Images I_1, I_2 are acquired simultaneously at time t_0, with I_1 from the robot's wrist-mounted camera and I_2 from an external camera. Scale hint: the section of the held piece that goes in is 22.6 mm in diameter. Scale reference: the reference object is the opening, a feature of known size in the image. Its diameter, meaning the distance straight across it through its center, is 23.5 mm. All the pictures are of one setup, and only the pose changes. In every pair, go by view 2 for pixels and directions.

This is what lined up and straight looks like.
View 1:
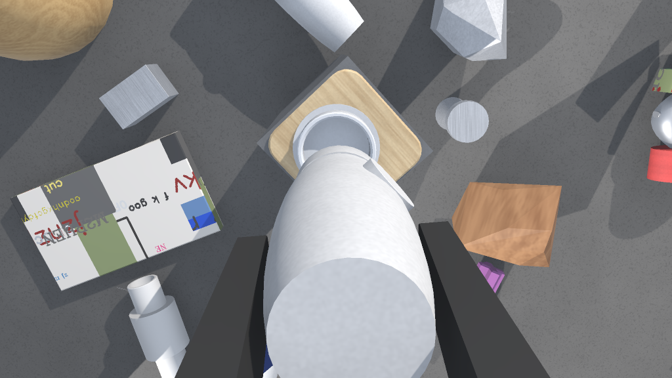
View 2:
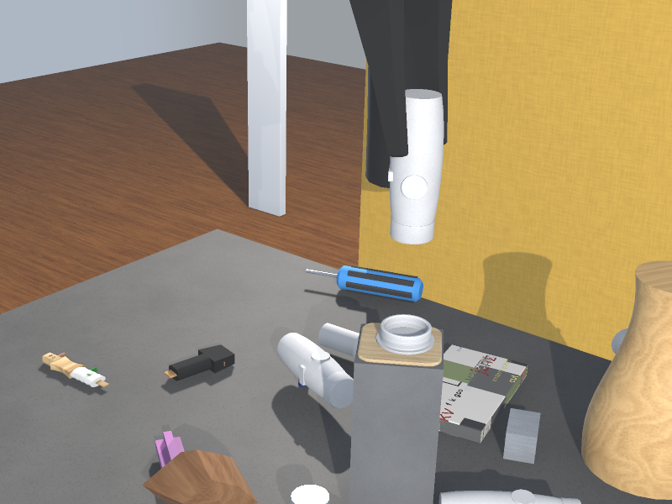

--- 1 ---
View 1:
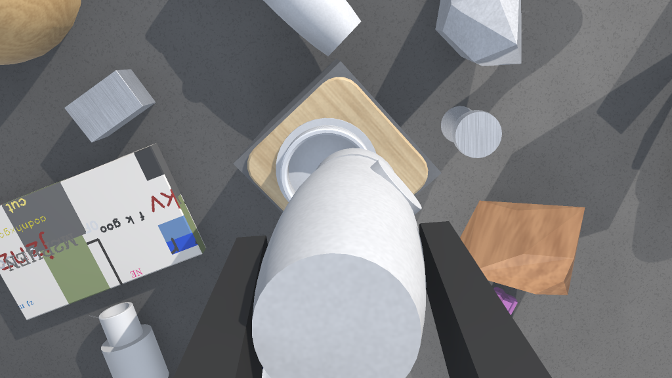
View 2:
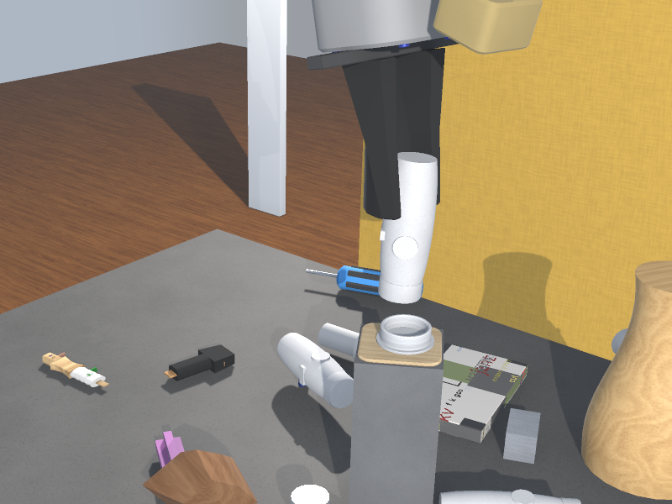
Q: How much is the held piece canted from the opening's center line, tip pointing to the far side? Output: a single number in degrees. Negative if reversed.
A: -3
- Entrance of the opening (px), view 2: [406, 325]
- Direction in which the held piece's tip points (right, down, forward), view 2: [-0.09, 0.93, 0.35]

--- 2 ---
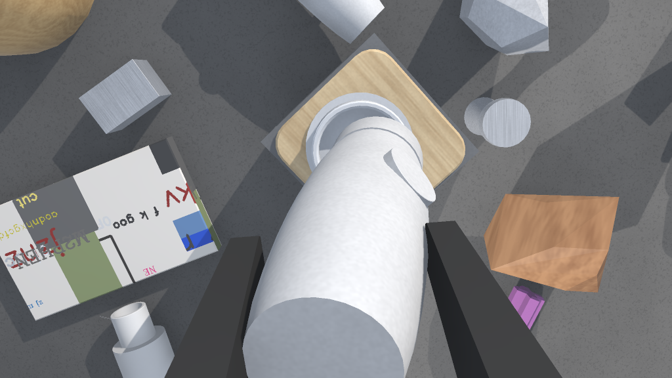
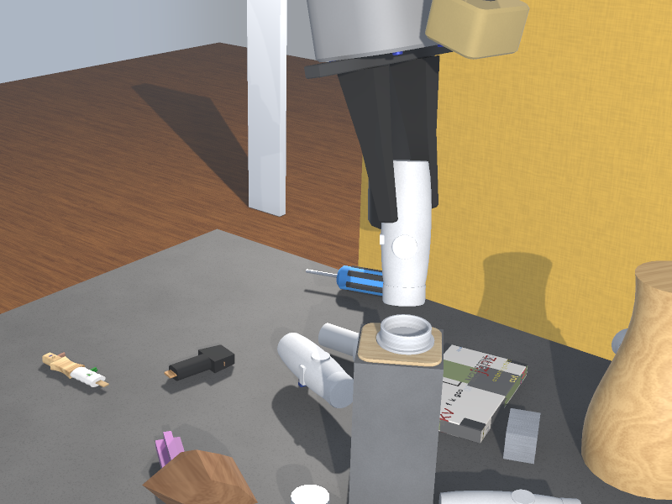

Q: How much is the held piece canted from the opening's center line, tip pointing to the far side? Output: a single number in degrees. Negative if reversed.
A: -15
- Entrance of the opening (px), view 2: [406, 325]
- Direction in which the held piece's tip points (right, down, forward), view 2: [-0.02, 0.99, 0.13]

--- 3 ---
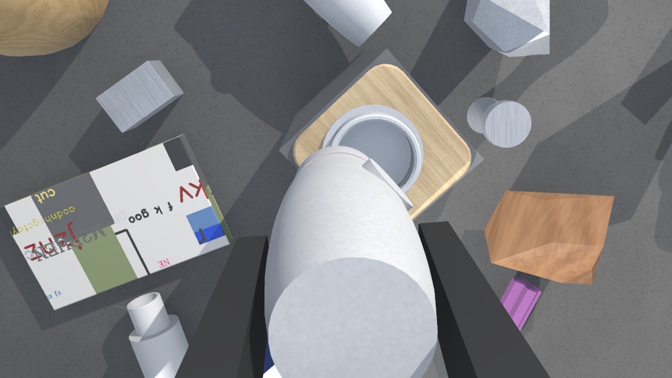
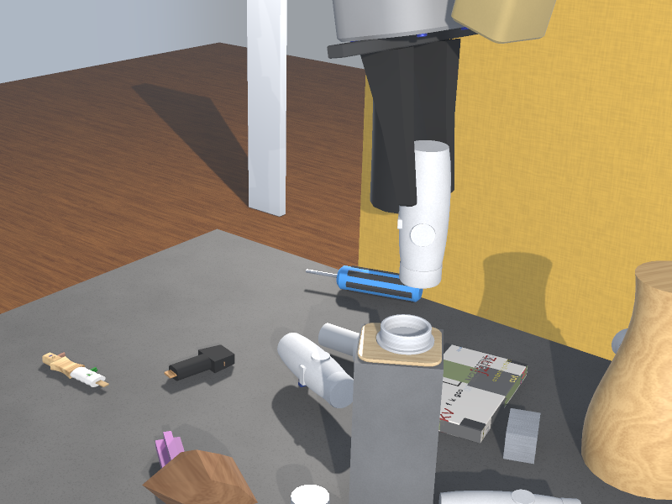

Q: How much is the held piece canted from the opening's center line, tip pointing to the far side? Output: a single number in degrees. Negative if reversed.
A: 0
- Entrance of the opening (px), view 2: [406, 325]
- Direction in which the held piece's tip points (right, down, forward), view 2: [-0.02, 0.92, 0.39]
